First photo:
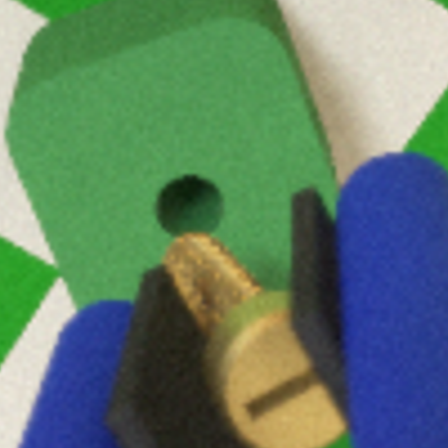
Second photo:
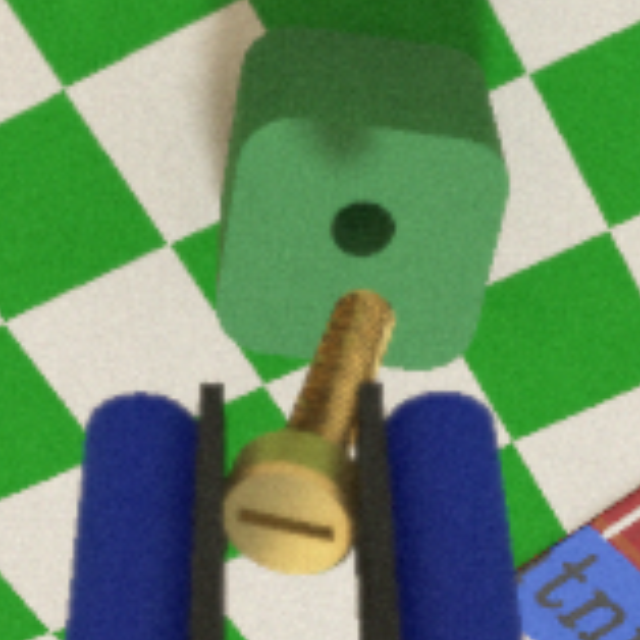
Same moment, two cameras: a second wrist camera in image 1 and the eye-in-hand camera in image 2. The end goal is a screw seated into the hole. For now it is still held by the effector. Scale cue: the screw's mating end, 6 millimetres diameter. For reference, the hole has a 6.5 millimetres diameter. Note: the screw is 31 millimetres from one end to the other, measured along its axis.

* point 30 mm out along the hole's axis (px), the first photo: [193, 343]
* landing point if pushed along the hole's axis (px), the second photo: [357, 231]
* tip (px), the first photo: [194, 264]
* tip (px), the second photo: [364, 315]

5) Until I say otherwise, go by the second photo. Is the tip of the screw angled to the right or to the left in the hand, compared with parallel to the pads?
right
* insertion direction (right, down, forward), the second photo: [-0.01, -0.49, 0.87]

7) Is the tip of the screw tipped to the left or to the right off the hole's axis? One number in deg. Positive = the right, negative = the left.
+14

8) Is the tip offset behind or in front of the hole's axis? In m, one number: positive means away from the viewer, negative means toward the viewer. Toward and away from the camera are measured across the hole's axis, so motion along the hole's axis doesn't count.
+0.0002
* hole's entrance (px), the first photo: [189, 207]
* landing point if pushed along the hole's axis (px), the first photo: [193, 202]
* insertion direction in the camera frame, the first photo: [-0.10, -0.48, 0.87]
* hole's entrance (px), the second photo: [362, 229]
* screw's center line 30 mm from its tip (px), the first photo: [291, 380]

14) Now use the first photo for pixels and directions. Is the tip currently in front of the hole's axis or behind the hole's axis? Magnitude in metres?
in front, 0.0005 m

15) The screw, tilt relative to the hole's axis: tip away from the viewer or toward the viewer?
away

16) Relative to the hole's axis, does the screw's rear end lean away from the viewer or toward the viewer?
toward
